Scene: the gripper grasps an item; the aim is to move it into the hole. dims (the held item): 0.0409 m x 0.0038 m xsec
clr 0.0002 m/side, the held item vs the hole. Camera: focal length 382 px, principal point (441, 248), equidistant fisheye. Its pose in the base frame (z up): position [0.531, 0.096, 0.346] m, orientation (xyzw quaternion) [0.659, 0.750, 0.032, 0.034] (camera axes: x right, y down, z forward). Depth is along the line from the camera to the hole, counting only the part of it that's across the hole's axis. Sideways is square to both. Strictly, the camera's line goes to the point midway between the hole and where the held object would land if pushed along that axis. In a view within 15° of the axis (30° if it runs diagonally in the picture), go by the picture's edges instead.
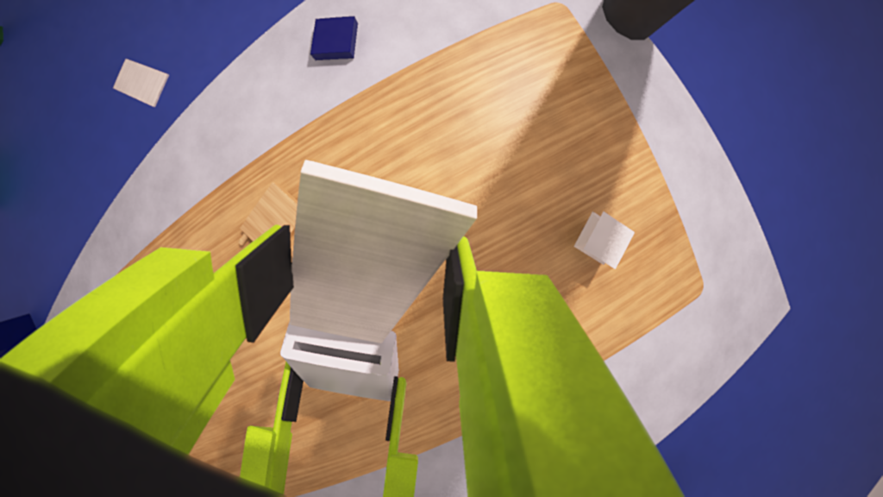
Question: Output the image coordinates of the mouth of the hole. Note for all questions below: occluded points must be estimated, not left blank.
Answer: (335, 352)

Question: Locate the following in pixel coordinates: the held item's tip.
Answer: (336, 330)

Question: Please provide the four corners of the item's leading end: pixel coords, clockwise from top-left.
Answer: (291, 316), (382, 335), (381, 343), (289, 324)

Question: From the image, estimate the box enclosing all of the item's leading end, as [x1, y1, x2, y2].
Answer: [289, 316, 382, 343]

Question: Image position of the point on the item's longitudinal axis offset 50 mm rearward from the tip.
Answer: (355, 280)

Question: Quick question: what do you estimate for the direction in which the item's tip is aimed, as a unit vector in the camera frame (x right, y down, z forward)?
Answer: [-0.36, 0.51, 0.78]

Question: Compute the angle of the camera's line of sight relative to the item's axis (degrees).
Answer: 20.0°

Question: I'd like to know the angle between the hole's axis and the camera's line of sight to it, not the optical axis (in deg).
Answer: 22.1°

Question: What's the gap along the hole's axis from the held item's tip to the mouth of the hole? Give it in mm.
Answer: 10.0 mm

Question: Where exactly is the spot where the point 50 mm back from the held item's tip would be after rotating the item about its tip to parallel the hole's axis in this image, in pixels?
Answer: (311, 268)

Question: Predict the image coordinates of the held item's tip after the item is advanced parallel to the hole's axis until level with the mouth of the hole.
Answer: (339, 339)

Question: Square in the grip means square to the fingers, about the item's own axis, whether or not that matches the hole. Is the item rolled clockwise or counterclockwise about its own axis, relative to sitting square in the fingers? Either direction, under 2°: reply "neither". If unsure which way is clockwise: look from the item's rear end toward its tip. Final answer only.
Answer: neither

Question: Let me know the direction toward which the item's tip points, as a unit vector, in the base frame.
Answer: [0.62, -0.29, -0.73]

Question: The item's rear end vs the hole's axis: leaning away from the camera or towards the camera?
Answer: Towards

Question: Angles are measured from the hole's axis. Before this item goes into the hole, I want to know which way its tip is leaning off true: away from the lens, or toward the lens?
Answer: Away from the lens

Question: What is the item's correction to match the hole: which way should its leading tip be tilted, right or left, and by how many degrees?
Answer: Right, 13.2 degrees

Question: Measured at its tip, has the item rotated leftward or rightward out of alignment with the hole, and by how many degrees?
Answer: Leftward, 13.2°

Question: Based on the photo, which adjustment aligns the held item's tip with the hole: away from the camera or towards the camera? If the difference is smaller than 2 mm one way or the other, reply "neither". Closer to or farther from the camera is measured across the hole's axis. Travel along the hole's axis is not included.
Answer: Towards

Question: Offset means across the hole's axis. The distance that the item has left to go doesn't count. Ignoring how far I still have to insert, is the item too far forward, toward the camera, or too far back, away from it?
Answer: It's too far back.

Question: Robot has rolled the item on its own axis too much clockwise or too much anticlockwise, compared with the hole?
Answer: anticlockwise

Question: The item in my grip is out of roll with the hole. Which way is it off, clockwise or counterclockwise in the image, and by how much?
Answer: Counterclockwise, by 4.0°.

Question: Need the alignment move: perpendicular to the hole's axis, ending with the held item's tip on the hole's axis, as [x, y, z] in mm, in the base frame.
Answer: [5.1, -0.5, 4.4]
